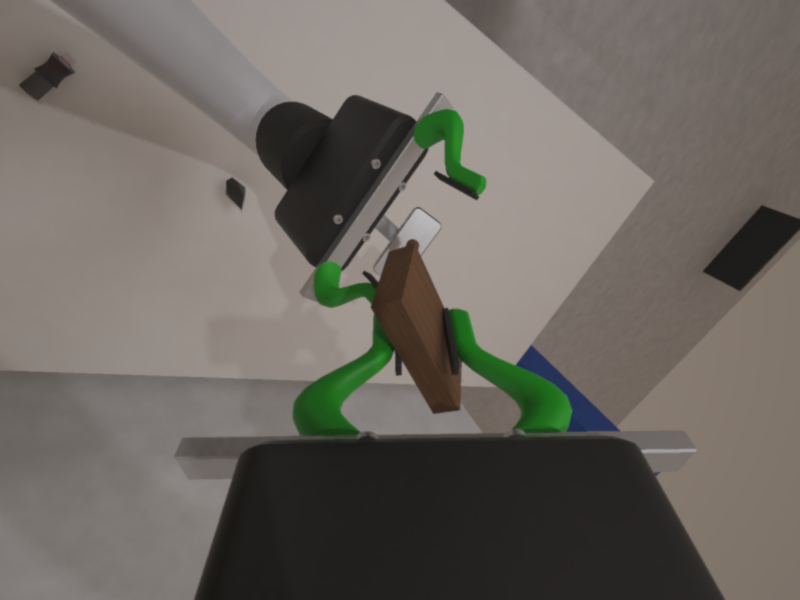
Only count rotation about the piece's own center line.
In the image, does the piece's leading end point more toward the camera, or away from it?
Away
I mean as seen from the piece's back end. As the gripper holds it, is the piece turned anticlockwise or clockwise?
Anticlockwise
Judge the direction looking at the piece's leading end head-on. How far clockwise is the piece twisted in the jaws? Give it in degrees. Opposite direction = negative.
25
